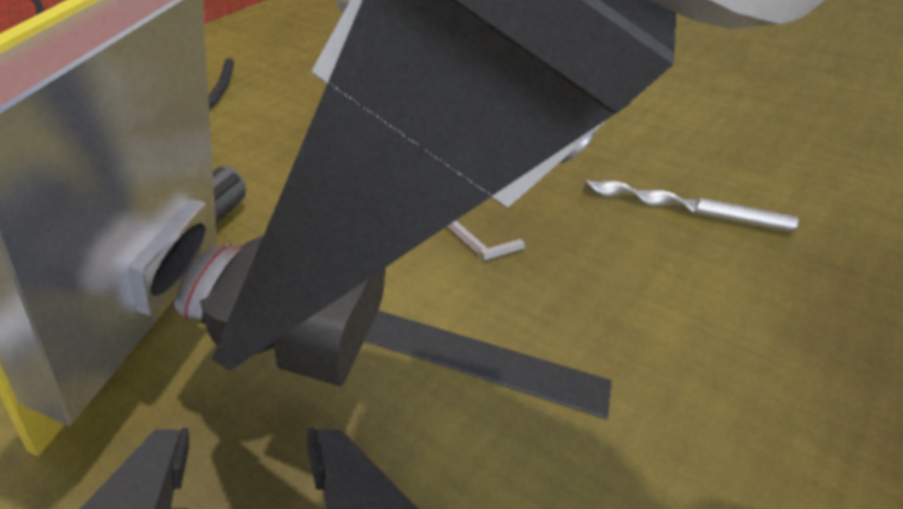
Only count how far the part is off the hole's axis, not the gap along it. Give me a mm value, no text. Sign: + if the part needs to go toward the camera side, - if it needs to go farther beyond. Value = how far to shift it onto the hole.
4
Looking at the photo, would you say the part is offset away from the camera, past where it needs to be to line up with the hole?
Yes
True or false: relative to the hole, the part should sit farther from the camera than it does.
False
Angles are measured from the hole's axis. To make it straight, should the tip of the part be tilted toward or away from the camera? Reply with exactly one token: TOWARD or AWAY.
TOWARD
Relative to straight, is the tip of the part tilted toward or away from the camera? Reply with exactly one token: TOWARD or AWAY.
AWAY
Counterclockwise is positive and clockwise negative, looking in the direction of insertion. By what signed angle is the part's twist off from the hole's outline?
+3°
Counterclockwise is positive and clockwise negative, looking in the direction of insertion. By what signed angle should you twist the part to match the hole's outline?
-3°
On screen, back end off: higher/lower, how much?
Higher, 3°
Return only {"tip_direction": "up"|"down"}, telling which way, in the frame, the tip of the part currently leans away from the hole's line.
{"tip_direction": "down"}
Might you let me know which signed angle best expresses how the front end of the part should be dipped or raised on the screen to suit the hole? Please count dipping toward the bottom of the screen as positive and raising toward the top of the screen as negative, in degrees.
-3°
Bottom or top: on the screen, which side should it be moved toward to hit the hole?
top
